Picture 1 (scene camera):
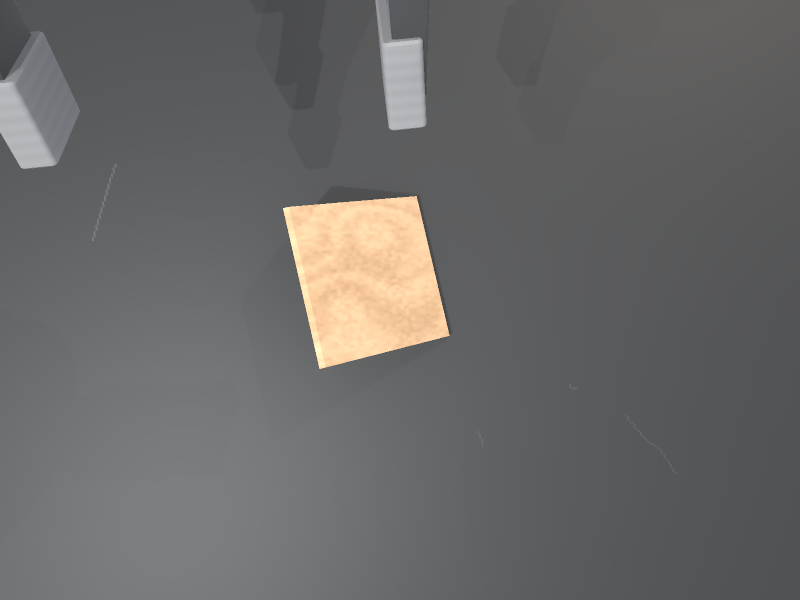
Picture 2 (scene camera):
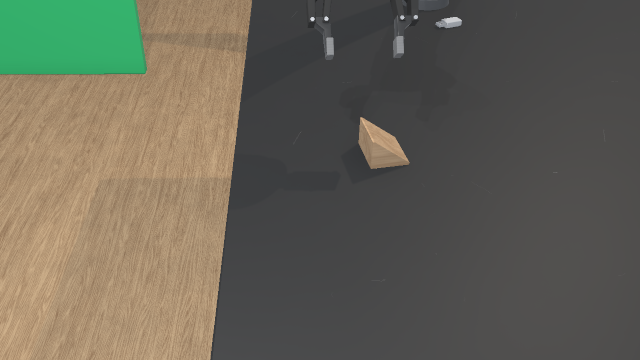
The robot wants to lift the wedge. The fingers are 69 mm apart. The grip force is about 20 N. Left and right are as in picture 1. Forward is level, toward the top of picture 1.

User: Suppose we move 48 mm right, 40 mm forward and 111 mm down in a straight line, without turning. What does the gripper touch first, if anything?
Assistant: The table
